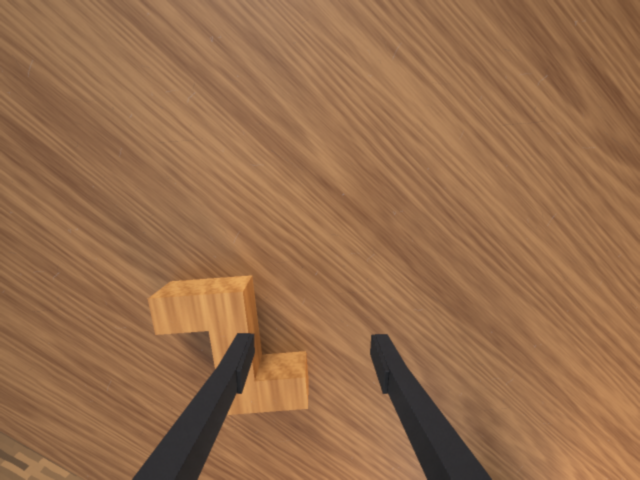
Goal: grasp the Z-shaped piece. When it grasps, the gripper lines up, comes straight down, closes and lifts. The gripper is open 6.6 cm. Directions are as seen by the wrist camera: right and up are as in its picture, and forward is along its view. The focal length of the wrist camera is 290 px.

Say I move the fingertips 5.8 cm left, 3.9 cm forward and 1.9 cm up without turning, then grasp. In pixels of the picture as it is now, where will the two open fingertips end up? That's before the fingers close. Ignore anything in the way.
(185, 295) and (279, 297)

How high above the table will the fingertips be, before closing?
1.5 cm

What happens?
A finger hits the Z-shaped piece on the way in.

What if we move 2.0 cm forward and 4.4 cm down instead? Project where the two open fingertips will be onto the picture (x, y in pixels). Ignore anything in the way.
(261, 401) and (364, 401)

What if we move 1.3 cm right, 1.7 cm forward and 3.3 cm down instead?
(281, 387) and (386, 387)
